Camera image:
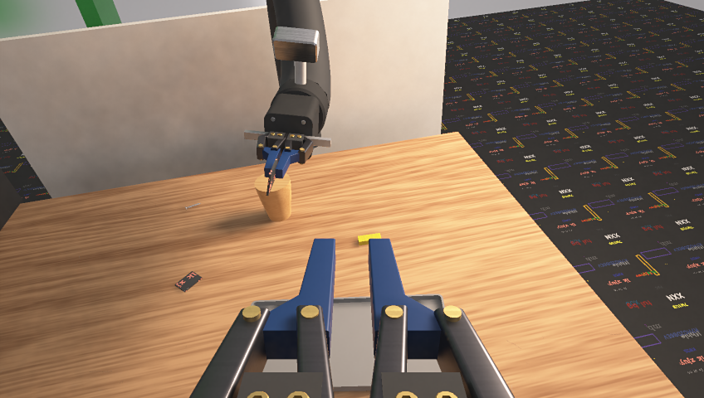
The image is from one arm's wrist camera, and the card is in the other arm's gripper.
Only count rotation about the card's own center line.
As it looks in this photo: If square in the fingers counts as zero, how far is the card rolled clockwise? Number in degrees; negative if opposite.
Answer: 8
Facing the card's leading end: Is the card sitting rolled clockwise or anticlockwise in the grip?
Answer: clockwise
